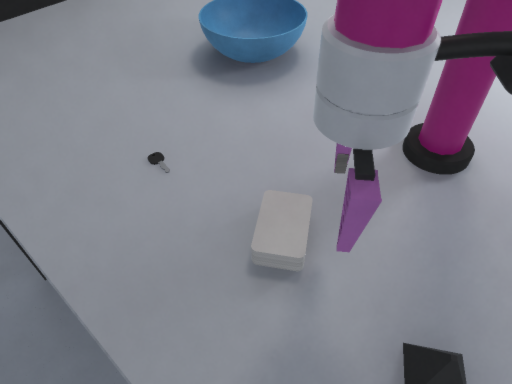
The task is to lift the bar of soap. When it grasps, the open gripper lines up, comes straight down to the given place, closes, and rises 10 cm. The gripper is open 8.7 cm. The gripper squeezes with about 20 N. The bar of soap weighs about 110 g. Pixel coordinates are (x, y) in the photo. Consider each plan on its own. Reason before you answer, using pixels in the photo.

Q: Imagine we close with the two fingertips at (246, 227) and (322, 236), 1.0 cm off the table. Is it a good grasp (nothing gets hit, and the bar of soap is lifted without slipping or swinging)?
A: Way in: clear.
The fingers overlap it by 1.6 cm from their tips.
Width at the pads: 5.7 cm
Once gripped, the pads press on it head-on.
Weight: about 110 g
Center of mass: (282, 228), 0.2 cm horizontally from the middle of where it's gripped
The pads can hold that.
Answer: Yes.

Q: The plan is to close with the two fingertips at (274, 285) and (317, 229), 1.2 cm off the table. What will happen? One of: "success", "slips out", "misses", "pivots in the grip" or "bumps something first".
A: Way in: clear.
The fingers overlap it by 1.4 cm from their tips.
They meet a corner or a slope.
That's too steep for friction to hold.
Answer: slips out

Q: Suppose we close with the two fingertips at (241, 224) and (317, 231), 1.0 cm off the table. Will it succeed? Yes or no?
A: Way in: clear.
The fingers overlap it by 1.6 cm from their tips.
Width at the pads: 5.7 cm
Once gripped, the pads press on it head-on.
Weight: about 110 g
Center of mass: (282, 228), 0.2 cm horizontally from the middle of where it's gripped
The pads can hold that.
Answer: Yes

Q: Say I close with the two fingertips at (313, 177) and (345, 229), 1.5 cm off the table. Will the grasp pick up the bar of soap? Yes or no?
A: Way in: clear.
Between the pads: nothing. They close 1.5 cm to the side of it.
Answer: No

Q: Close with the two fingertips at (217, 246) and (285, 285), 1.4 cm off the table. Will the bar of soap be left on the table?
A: Way in: clear.
Between the pads: nothing. They close 0.6 cm to the side of it.
Answer: Yes.
